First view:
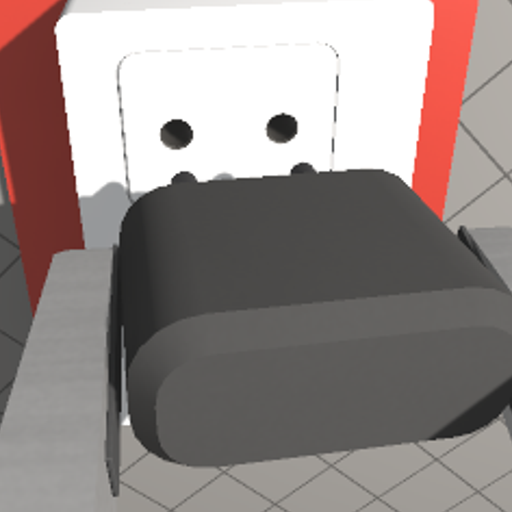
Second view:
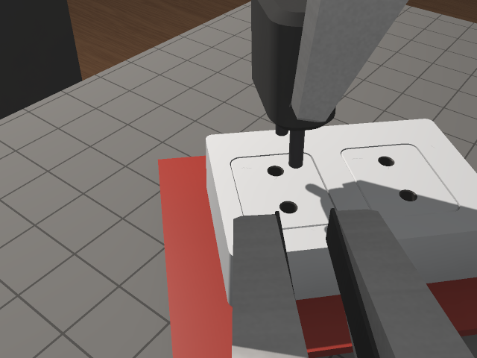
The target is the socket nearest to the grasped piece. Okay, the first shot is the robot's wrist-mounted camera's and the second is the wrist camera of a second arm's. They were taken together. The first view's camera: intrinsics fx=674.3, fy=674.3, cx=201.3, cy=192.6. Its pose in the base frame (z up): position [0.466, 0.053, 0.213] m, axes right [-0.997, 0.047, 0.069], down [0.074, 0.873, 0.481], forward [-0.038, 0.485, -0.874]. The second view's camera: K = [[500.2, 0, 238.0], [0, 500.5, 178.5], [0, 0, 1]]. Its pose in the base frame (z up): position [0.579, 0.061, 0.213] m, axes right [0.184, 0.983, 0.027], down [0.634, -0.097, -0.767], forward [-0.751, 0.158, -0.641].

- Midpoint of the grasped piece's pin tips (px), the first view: (243,177)
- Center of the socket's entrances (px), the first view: (229,131)
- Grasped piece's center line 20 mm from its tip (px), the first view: (271,241)
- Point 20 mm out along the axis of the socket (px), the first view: (243,184)
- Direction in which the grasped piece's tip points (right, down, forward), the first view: [-0.13, -0.44, 0.89]
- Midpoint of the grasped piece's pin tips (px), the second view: (288,148)
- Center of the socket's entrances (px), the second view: (281,188)
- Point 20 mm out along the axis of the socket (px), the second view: (287,140)
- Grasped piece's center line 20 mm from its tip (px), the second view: (290,92)
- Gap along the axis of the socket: 16.3 mm
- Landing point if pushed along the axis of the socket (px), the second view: (283,187)
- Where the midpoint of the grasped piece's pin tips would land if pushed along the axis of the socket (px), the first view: (231,136)
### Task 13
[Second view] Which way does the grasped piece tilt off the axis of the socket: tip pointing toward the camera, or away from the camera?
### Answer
Toward
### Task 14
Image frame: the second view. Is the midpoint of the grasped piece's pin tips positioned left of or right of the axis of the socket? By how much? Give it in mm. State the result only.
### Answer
0.7 mm right
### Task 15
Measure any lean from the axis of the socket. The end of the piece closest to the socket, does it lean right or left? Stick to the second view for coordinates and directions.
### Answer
It leans right.
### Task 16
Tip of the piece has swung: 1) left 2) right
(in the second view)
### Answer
2
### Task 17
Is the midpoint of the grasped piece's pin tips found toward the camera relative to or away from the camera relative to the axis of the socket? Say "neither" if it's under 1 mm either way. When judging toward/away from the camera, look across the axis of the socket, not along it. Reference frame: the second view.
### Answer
neither
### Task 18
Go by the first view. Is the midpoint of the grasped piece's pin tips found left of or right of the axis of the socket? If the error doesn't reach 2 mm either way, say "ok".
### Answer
ok
